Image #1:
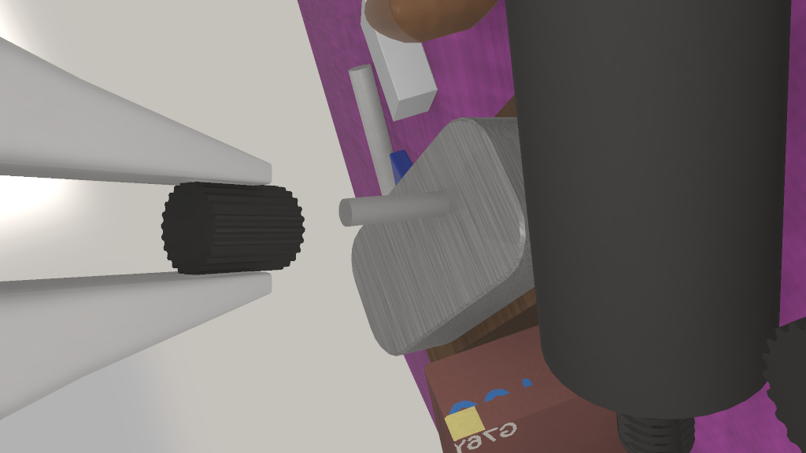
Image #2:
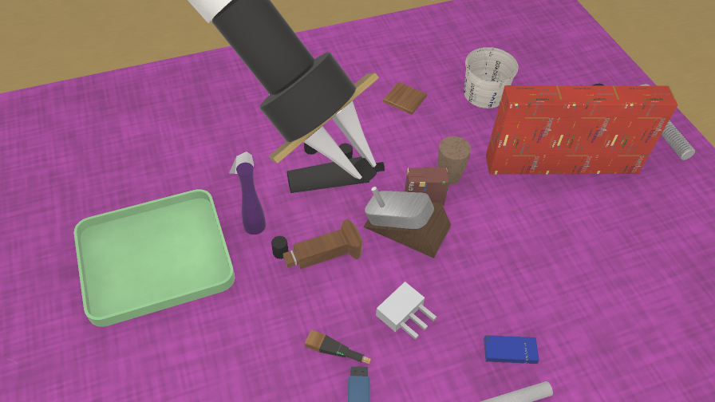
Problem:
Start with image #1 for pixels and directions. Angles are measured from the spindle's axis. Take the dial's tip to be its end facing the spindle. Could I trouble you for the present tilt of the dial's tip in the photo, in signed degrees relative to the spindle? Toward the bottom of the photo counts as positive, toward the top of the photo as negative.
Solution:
+5°
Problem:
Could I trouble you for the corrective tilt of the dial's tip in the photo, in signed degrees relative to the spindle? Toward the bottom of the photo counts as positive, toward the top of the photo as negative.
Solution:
-5°
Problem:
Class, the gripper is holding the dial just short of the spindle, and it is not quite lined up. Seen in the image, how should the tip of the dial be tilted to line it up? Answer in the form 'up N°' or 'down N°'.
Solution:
up 5°
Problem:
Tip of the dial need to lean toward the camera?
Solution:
Yes
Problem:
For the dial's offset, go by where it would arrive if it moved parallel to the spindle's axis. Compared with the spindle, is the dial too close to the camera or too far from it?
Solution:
Too far
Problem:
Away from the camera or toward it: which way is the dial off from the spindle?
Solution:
away
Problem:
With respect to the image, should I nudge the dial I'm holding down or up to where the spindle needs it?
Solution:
up
